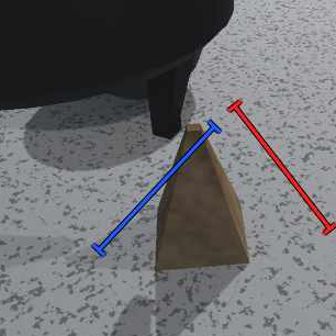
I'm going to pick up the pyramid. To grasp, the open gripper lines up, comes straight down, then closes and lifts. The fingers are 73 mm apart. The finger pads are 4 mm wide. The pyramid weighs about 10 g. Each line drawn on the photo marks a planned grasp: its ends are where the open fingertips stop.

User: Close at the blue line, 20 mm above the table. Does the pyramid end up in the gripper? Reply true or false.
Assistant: false
